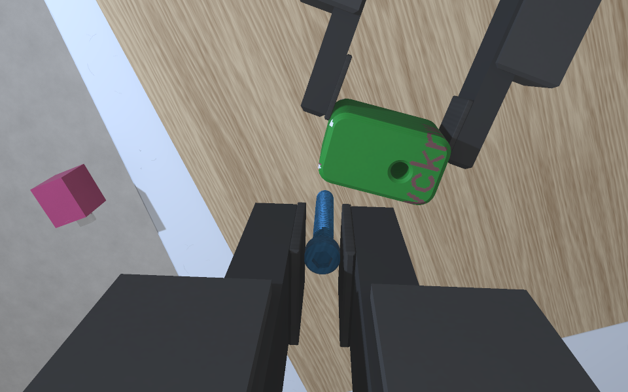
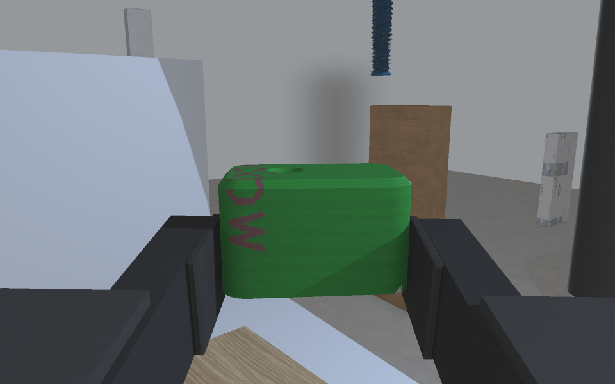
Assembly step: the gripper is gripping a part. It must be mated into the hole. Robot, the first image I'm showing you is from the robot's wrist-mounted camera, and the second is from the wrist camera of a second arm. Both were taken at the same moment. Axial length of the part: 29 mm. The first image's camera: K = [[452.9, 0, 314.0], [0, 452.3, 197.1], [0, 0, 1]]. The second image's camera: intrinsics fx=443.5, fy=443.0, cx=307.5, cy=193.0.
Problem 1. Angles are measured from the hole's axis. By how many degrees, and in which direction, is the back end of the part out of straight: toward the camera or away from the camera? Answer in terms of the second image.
2.6°, toward the camera
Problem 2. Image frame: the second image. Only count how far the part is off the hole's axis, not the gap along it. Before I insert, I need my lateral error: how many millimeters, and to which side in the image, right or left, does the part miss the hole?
17.4 mm, right
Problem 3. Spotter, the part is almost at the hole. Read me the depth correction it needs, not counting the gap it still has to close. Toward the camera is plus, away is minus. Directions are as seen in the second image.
+7.5 mm
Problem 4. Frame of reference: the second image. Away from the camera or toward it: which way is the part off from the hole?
away
